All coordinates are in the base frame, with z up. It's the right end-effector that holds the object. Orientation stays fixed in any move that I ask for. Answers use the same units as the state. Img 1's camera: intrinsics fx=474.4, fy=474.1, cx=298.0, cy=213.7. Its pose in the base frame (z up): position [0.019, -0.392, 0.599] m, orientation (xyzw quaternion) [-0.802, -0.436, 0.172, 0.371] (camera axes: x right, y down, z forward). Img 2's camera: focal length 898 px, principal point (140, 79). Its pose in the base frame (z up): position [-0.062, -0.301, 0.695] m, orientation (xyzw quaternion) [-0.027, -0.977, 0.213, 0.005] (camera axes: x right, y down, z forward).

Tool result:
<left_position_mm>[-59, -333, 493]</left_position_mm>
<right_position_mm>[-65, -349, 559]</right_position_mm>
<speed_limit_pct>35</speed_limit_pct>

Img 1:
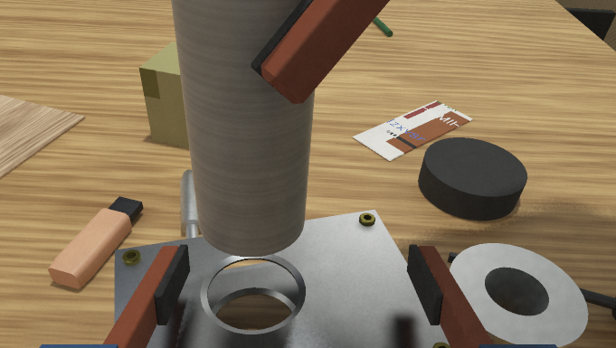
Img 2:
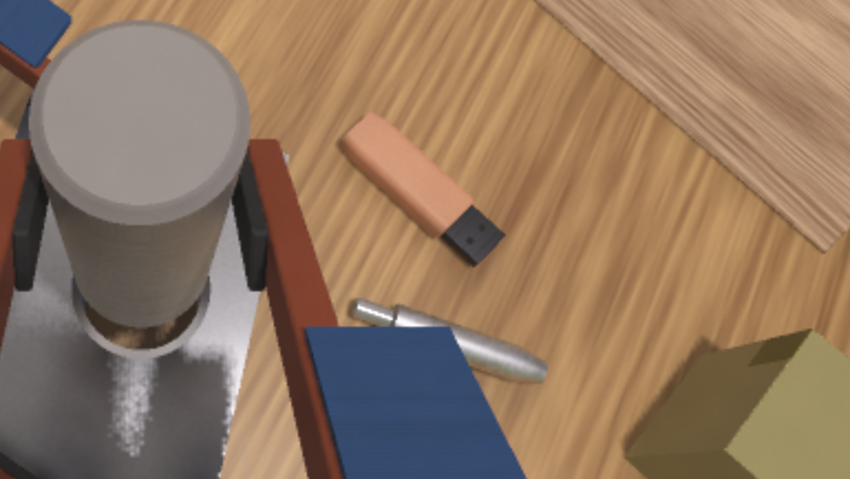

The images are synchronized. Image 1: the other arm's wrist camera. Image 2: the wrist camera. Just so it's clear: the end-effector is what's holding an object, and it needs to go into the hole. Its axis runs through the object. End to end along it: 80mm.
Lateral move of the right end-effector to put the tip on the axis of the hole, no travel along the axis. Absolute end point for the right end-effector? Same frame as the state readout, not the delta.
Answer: [-65, -349, 559]
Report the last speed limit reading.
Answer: 35%
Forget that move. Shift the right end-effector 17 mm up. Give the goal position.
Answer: [-65, -349, 576]
